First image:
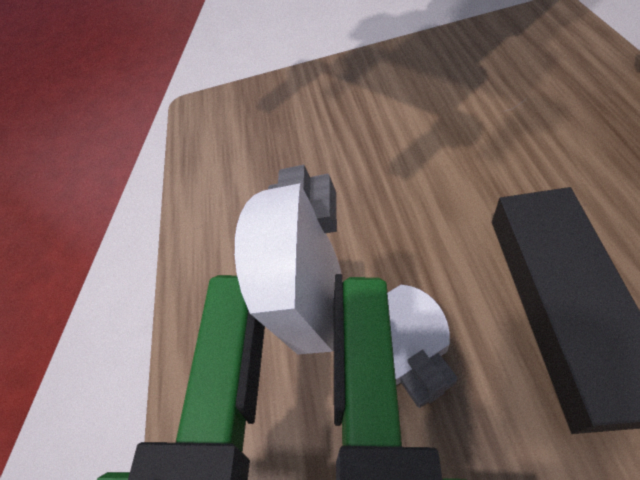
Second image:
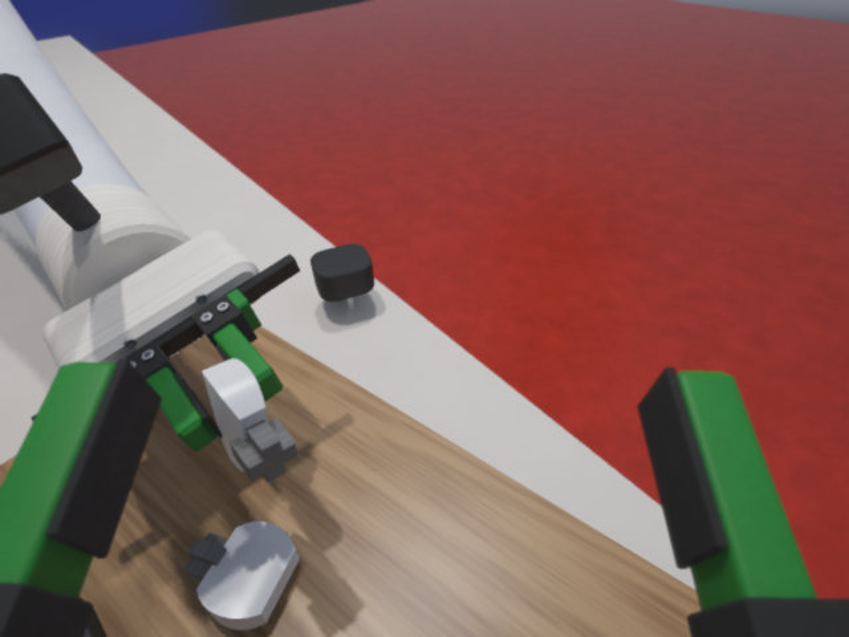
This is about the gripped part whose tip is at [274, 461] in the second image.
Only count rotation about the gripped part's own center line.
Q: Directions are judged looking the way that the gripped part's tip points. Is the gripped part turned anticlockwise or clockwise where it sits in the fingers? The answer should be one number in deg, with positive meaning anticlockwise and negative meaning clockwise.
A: +16.7

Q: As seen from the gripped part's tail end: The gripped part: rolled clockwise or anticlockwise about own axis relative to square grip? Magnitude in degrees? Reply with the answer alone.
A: Anticlockwise, 16.7°
